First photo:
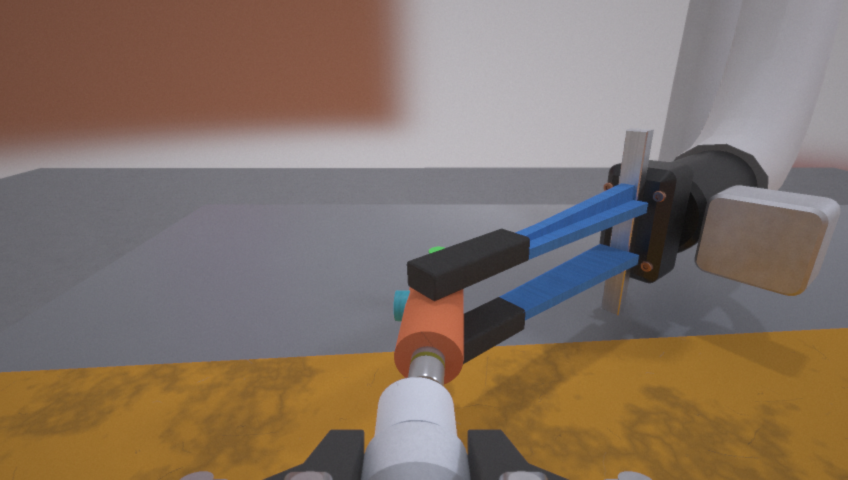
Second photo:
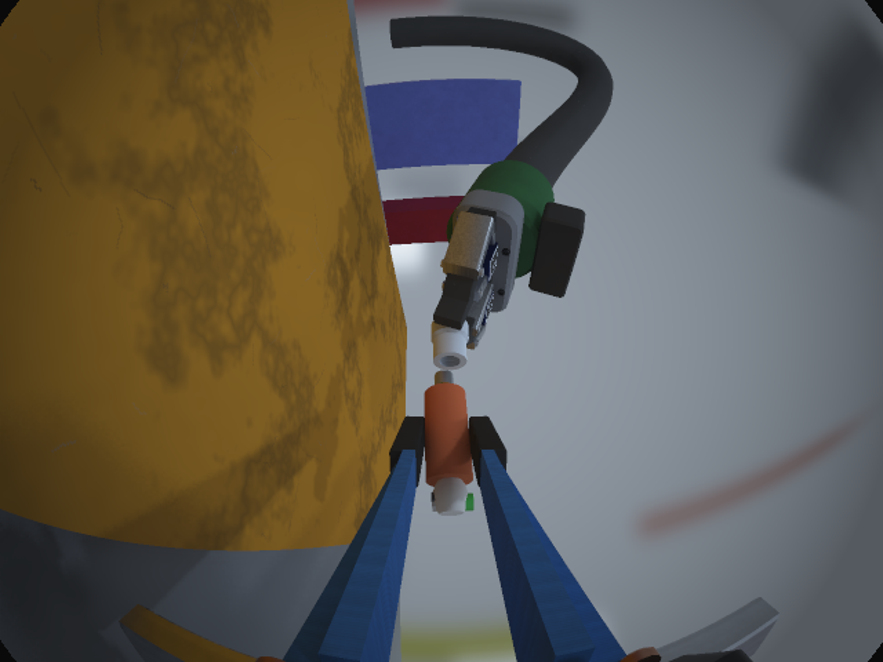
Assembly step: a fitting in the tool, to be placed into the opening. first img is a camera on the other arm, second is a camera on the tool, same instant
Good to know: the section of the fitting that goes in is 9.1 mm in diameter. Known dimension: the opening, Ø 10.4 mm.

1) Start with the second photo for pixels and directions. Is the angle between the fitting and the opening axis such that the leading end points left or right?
left
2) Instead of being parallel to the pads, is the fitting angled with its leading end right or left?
left
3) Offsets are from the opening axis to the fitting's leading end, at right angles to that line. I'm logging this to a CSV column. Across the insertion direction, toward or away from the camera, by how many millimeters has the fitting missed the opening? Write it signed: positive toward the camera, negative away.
2
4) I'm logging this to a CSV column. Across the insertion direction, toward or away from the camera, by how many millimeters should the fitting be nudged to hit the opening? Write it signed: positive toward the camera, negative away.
-2
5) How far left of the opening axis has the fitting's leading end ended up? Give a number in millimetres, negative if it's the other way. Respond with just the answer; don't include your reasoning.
3
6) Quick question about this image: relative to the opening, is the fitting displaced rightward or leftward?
It's displaced leftward.
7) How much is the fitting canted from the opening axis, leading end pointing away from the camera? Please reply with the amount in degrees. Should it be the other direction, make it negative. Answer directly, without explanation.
6
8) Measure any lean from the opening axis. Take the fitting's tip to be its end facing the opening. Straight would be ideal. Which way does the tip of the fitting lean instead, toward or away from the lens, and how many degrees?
Away from the lens, 6°
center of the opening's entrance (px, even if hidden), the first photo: [415, 407]
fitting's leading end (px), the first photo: [424, 389]
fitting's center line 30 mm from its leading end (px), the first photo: [433, 318]
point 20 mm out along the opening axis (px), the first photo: [415, 352]
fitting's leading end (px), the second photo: [443, 375]
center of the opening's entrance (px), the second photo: [449, 361]
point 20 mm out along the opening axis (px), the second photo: [450, 398]
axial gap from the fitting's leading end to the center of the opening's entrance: 9 mm
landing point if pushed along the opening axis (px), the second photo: [443, 359]
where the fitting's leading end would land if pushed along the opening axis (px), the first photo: [425, 418]
